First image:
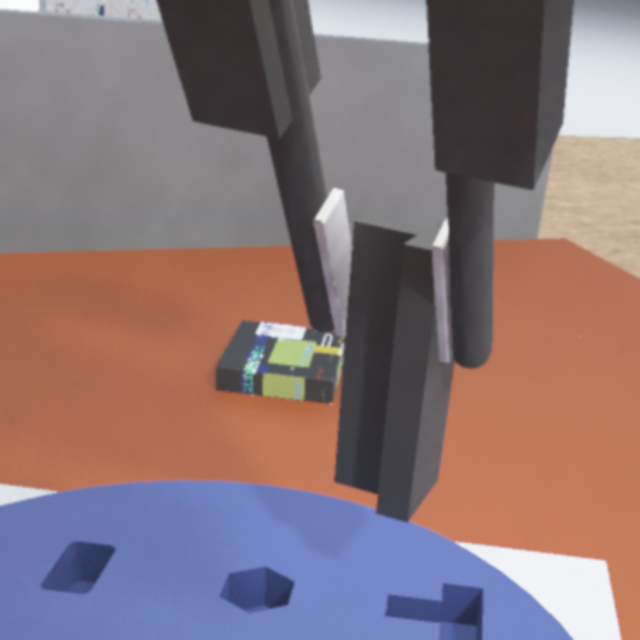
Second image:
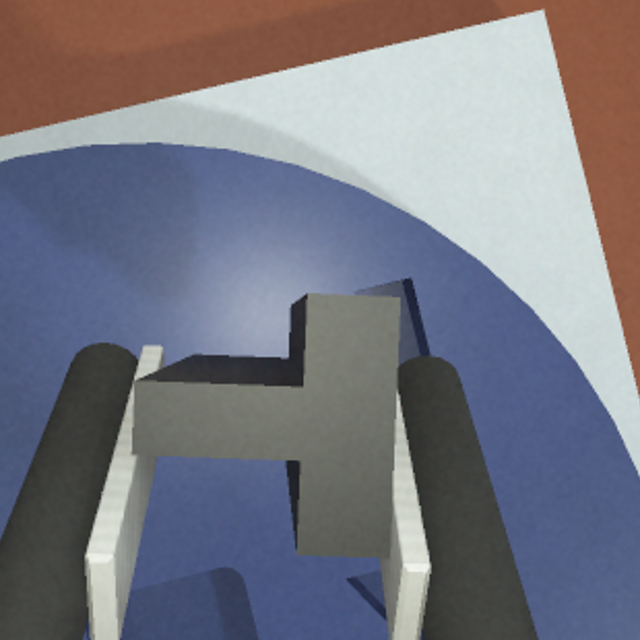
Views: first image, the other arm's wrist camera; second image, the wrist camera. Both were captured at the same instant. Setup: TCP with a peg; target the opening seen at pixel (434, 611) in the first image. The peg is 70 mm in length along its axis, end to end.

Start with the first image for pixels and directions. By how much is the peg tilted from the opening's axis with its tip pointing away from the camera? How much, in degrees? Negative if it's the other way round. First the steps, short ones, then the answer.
Tip at [380, 488]
50 mm back along its center line: [399, 310]
If it were straight, that would be at [399, 310]
The difference has a component of 0.0 px closer to the camera
At about 1.46 px/mm, that's 0.0 / 1.46 = 0.0 mm
Its rear end leans asin(0.0 / 50) = 0° that way
So: 0
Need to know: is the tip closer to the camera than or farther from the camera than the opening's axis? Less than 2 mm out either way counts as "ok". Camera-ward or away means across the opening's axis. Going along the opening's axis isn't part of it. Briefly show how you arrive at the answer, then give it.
Tip at [380, 488], opening at [434, 611]
Gap along the axis ≈ 36.2 mm
Pushed straight in, it lands at [369, 596]
Its miss has a component of 6.7 px farther from the camera
Scale that way ≈ 2.16 px/mm
Offset = 6.7 / 2.16 = 3.1 mm
So: farther
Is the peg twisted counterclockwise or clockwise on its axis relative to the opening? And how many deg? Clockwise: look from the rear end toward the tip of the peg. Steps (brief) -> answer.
Across its tip, its midline runs from [339, 476] to [423, 500]
Matched to the opening, that would run from [335, 482] to [425, 494]
So it's rolled about 16° clockwise
So: clockwise, 16 deg
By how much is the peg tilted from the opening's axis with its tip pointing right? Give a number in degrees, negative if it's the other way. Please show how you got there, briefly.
Tip at [380, 488]
50 mm back along its center line: [399, 310]
If it were straight, that would be at [399, 310]
The difference has a component of 0.5 px right
At about 4.17 px/mm, that's 0.5 / 4.17 = 0.1 mm
Its rear end leans asin(0.1 / 50) = 0° that way
So: 0
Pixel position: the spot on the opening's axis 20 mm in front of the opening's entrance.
[443, 553]
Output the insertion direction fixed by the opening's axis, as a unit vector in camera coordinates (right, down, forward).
[-0.12, 0.85, 0.51]
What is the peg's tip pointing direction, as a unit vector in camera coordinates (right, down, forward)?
[-0.12, 0.85, 0.51]
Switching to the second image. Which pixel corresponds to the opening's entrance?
[362, 359]
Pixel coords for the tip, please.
[266, 377]
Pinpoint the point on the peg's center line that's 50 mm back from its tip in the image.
[265, 404]
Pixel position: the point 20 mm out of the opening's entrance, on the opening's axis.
[372, 364]
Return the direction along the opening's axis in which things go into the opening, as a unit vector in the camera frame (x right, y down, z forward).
[-0.04, 0.01, 1.00]
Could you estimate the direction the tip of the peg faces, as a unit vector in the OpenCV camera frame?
[-0.04, 0.01, 1.00]
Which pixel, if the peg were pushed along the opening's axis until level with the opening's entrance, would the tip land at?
[267, 367]
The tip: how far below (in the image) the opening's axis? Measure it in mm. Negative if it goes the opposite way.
1.5
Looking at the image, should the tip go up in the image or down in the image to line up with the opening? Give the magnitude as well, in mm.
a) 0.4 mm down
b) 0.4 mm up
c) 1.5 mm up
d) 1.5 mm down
c
